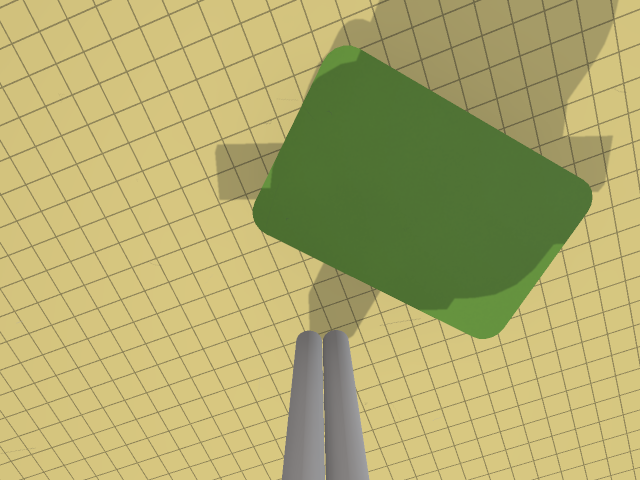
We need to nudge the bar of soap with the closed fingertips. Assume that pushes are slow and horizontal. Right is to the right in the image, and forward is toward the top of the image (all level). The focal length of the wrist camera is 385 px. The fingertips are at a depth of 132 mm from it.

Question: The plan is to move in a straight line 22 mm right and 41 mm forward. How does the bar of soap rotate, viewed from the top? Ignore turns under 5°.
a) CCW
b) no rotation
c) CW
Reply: b

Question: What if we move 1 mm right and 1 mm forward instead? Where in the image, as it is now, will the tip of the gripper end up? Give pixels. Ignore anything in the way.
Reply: [326, 357]

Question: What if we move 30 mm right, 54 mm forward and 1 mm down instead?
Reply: [419, 201]
